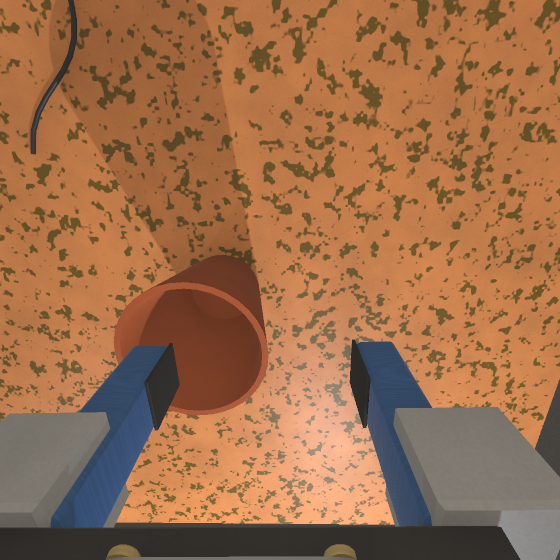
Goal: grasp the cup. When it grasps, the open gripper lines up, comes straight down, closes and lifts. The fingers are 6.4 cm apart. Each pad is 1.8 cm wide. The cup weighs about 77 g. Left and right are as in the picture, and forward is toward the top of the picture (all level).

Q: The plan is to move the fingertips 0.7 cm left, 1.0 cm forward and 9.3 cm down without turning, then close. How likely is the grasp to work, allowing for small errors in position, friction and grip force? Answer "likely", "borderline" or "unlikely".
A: unlikely

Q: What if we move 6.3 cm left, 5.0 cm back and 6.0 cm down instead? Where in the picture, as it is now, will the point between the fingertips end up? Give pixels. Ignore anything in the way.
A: (167, 372)

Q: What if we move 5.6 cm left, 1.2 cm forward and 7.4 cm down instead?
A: (174, 268)

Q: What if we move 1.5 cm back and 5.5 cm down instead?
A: (270, 326)

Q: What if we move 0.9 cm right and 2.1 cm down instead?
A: (286, 334)

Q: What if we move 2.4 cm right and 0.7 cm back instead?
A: (327, 378)

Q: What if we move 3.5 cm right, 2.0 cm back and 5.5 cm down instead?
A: (334, 335)

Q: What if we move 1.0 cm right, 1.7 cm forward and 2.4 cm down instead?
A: (289, 293)
